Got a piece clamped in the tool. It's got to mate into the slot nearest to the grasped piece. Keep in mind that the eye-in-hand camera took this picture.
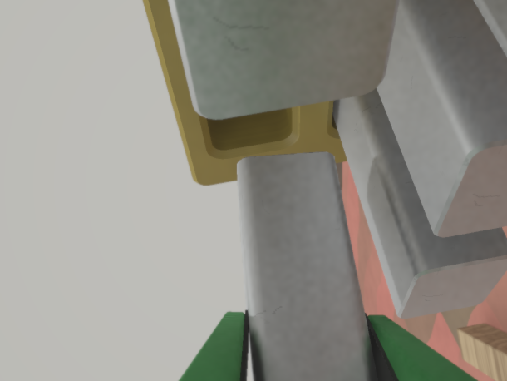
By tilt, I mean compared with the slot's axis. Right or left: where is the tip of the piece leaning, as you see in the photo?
right
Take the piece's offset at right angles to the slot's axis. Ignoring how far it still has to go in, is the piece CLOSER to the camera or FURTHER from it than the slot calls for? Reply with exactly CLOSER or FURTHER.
CLOSER
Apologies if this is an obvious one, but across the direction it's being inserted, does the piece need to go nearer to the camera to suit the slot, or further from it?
further
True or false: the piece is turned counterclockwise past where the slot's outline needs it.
False
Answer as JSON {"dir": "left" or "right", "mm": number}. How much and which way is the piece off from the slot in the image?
{"dir": "right", "mm": 4.5}
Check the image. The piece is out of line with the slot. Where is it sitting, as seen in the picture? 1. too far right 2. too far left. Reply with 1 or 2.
1
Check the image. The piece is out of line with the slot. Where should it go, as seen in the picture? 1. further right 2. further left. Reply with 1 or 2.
2
